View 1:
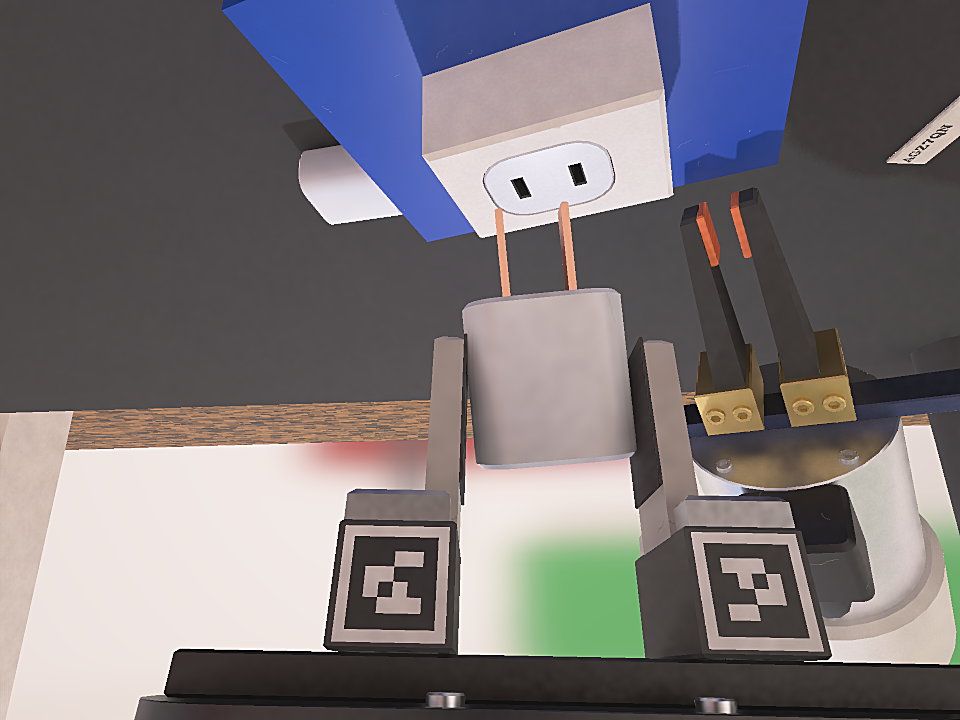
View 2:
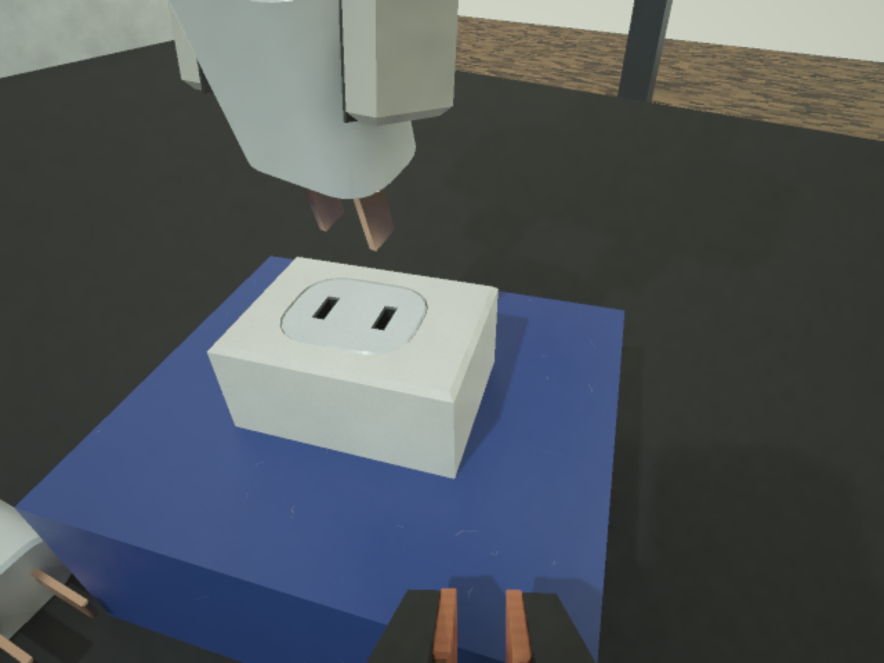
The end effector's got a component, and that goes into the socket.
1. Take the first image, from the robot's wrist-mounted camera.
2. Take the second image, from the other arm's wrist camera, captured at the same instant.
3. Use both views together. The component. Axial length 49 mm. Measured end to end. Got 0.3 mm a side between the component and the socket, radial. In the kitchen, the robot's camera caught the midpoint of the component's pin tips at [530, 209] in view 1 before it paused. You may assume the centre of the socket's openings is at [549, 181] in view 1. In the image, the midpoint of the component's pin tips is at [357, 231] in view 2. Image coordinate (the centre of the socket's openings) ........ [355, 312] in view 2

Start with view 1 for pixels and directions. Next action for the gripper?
Swing the component's rear end 16° to the near side, pivoting on its leading end. Roll it 17° counterclockwise, as seen from its rear end. Move the component 4.2 mm right and 9.2 mm to the far side. Then push it straight in.
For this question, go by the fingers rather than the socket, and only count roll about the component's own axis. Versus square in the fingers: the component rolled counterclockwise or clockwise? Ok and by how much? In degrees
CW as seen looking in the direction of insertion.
counterclockwise, 3°
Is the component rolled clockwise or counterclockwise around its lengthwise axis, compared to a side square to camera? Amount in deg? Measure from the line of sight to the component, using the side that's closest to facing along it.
clockwise, 4°
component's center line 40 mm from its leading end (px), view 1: [550, 411]
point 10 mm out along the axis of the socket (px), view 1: [552, 221]
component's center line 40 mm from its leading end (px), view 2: [285, 25]
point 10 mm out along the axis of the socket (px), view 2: [348, 270]
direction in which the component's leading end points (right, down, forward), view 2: [0.13, 0.58, 0.80]
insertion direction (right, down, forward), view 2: [0.02, 0.78, 0.63]
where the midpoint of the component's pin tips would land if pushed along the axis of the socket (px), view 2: [364, 283]
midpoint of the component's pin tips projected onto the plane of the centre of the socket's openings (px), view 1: [527, 156]
